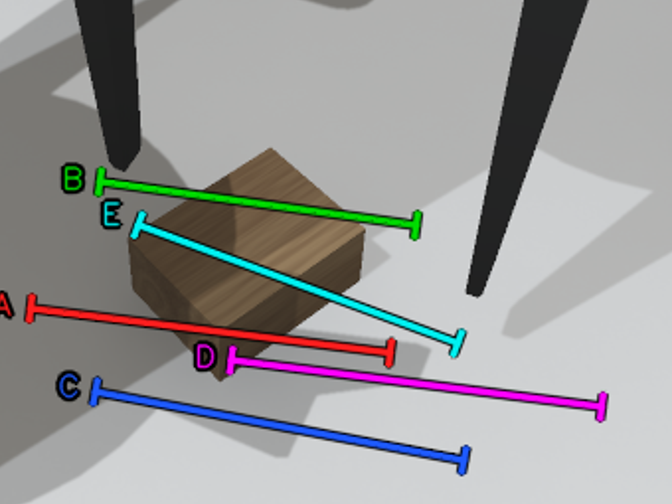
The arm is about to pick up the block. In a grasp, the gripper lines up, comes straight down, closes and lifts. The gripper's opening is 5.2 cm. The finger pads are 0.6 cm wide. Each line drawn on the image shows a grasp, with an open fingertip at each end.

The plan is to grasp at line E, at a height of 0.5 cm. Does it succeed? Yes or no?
Yes
